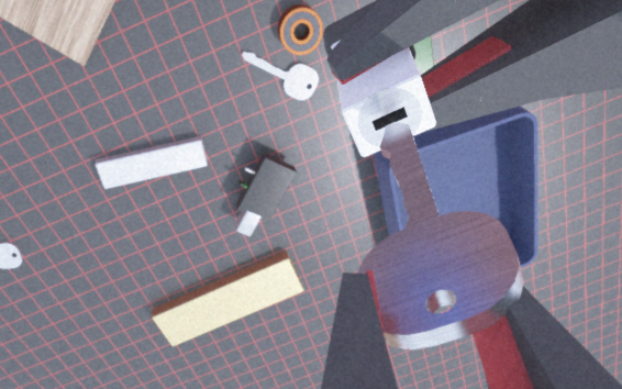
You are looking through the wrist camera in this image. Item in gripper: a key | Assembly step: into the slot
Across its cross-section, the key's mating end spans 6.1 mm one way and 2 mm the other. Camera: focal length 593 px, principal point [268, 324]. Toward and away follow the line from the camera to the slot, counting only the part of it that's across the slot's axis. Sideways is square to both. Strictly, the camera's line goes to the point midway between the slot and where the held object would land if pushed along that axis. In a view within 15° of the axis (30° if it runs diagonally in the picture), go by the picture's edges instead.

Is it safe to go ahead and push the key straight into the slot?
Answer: Yes. It's lined up and straight, so slide it straight in.

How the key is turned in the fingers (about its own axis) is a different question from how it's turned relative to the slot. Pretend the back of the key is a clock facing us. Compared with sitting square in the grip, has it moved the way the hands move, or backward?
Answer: It has moved backward, 30°.

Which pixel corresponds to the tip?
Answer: [392, 128]

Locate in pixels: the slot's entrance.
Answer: [389, 118]

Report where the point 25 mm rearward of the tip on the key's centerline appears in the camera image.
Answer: [413, 204]

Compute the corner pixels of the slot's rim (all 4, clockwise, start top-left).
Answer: [371, 121], [404, 106], [407, 116], [375, 131]

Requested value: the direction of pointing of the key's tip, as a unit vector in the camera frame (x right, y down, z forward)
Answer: [0.01, -0.71, 0.70]

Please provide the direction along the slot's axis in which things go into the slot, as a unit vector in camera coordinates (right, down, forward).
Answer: [0.01, -0.71, 0.70]

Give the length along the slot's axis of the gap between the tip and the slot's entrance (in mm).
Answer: 4

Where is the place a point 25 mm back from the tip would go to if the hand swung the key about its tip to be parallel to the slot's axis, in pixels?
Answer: [413, 204]

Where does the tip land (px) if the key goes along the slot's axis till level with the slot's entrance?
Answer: [389, 119]

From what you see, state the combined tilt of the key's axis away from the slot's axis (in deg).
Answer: 0
